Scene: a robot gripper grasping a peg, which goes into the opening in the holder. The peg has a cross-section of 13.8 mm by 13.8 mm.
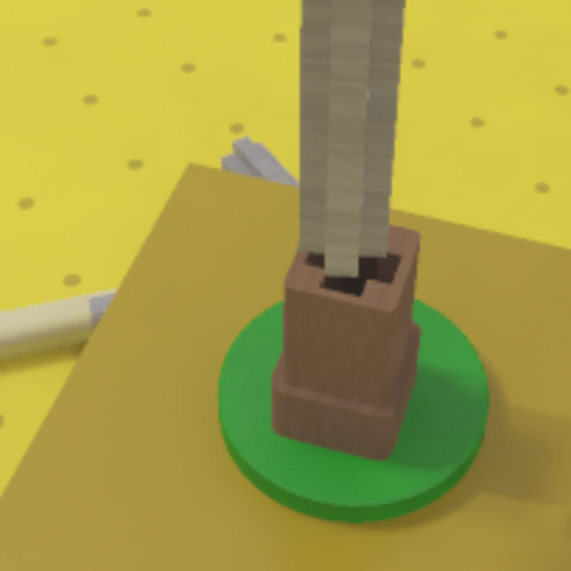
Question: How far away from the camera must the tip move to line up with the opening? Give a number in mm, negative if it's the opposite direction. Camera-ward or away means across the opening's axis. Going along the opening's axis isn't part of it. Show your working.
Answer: Tip at (343, 243), opening at (353, 258)
Gap along the axis ≈ 17.2 mm
Pushed straight in, it lands at (339, 315)
Its miss has a component of 57.2 px toward the camera
Scale that way ≈ 4.41 px/mm
Offset = 57.2 / 4.41 = 13.0 mm
Final answer: 13.0
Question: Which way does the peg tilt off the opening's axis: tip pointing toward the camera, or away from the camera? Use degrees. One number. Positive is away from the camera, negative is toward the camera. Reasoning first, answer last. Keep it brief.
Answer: Tip at (343, 243)
30 mm back along its center line: (349, 106)
If it were straight, that would be at (351, 99)
The difference has a component of 6.6 px toward the camera
At about 4.49 px/mm, that's 6.6 / 4.49 = 1.5 mm
Its rear end leans asin(1.5 / 30) = 3° that way, so its tip points away from the camera
Final answer: 3
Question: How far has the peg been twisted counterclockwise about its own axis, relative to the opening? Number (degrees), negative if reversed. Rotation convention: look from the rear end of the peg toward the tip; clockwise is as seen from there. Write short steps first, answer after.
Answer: Across its tip, its midline runs from (302, 241) to (384, 246)
Matched to the opening, that would run from (304, 234) to (383, 252)
So it's rolled about 13° counterclockwise
Final answer: 13
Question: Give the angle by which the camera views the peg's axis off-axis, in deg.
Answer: 41°
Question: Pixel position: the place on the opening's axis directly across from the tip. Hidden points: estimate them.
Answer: (358, 187)
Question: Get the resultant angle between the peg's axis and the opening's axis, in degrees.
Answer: 3°
